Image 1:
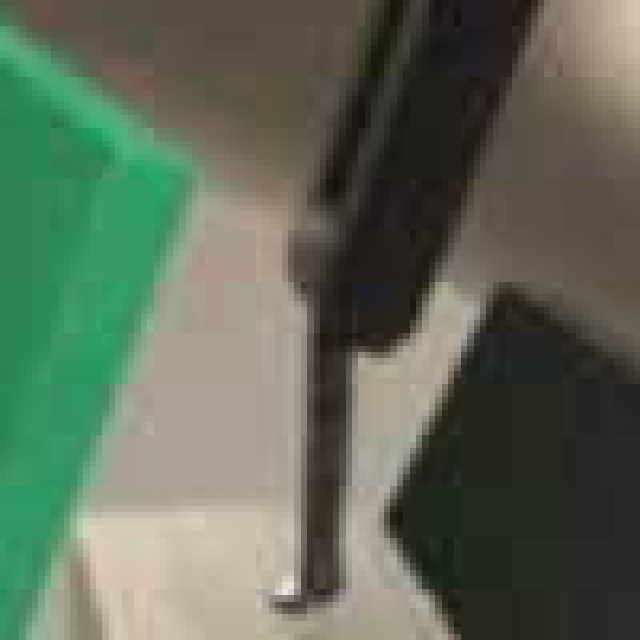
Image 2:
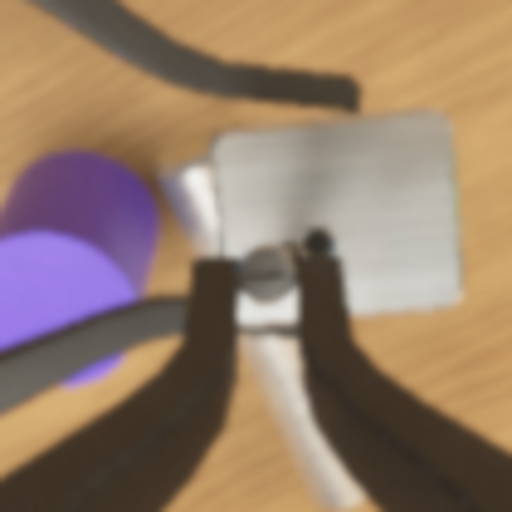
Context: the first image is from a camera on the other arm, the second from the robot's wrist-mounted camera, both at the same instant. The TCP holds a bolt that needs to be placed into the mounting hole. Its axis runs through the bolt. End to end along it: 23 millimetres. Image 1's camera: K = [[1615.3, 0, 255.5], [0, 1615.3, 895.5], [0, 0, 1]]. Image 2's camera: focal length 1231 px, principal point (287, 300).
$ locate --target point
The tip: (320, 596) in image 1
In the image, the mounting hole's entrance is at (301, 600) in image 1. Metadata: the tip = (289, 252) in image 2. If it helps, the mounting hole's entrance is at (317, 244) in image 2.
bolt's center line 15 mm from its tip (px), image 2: (275, 267)
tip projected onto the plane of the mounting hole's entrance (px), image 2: (290, 251)
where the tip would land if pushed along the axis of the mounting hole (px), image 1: (319, 622)
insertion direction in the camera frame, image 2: [0.03, -0.16, 0.99]
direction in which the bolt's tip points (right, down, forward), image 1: [-0.01, 0.76, 0.64]

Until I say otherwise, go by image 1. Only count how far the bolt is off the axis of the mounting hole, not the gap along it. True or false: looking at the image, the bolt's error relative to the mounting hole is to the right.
True
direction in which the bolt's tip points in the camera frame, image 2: [0.10, -0.13, 0.99]

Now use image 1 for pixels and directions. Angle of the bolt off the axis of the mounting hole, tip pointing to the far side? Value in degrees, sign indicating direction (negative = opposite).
+4.3

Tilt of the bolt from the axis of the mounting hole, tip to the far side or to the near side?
far side

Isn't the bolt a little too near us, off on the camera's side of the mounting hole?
Yes
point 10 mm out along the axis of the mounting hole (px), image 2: (317, 255)
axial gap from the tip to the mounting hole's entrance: 0.0018 m
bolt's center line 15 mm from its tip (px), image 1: (330, 366)
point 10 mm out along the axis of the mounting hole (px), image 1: (308, 453)

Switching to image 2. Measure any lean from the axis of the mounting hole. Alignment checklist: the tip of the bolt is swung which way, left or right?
right

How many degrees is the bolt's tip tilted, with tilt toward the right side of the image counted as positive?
4.1°
